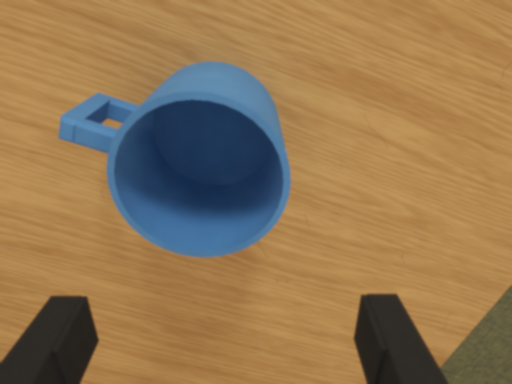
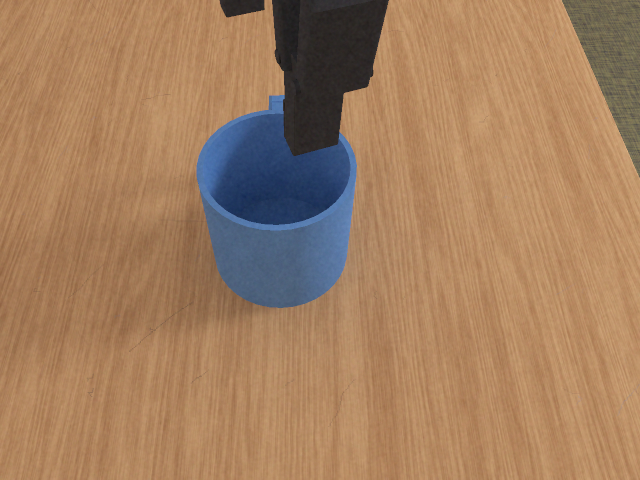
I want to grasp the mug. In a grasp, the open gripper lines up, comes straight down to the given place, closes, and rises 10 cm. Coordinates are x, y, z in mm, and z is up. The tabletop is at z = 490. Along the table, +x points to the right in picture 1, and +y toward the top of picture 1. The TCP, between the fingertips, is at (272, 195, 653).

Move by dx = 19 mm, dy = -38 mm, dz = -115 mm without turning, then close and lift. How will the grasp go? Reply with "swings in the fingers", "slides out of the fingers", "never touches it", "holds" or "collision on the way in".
collision on the way in

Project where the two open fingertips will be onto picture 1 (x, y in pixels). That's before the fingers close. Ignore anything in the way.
(207, 220) and (333, 220)

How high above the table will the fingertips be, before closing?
48 mm

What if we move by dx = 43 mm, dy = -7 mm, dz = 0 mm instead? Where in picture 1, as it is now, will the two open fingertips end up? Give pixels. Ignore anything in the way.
(242, 333) and (496, 331)

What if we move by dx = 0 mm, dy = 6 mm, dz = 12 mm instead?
(71, 337) and (371, 334)
